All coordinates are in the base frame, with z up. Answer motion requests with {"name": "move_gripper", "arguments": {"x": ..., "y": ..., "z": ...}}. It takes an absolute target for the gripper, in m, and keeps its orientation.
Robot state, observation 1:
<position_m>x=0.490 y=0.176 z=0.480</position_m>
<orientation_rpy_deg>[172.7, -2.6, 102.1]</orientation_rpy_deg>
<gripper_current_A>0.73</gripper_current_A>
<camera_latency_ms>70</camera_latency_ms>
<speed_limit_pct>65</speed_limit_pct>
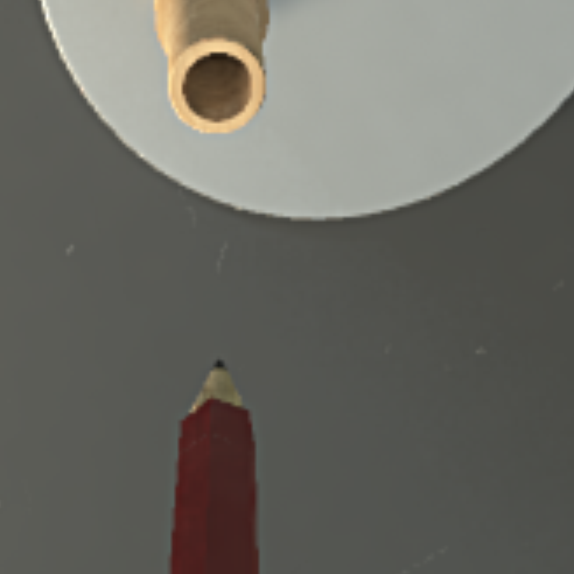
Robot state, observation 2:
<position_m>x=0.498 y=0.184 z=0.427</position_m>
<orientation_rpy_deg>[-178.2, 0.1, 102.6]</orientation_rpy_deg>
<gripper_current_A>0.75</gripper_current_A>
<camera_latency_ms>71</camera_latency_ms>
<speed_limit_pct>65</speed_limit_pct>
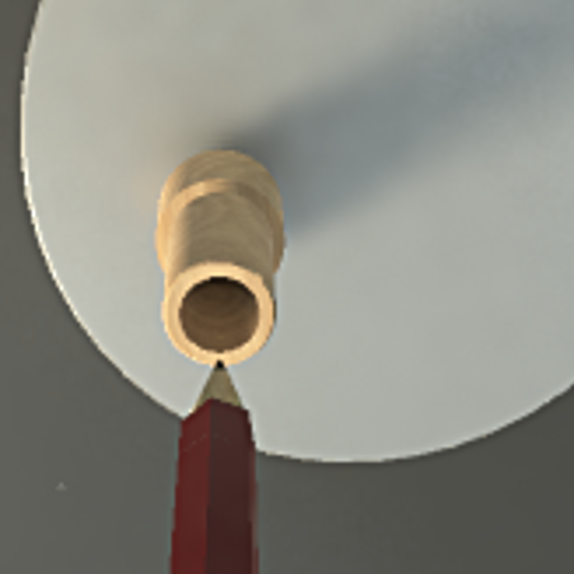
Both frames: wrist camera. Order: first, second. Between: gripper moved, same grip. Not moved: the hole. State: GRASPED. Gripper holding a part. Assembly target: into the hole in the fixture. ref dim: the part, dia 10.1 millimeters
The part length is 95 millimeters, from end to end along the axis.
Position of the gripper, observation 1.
x=0.490 y=0.176 z=0.480
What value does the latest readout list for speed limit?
65%
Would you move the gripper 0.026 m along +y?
{"name": "move_gripper", "arguments": {"x": 0.498, "y": 0.210, "z": 0.427}}
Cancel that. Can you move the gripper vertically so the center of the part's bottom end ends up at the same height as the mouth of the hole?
{"name": "move_gripper", "arguments": {"x": 0.498, "y": 0.184, "z": 0.414}}
